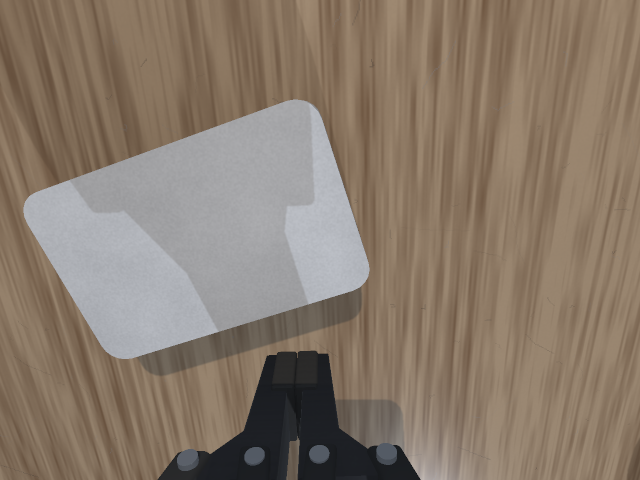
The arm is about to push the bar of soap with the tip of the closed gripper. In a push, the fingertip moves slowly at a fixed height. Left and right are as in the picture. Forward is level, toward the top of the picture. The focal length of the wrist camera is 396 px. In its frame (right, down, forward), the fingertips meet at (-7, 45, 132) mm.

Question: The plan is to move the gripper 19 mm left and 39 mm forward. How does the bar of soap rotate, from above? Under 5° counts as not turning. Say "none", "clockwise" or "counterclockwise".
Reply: none

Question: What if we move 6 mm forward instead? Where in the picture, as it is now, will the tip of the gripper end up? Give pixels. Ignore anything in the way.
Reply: (298, 361)
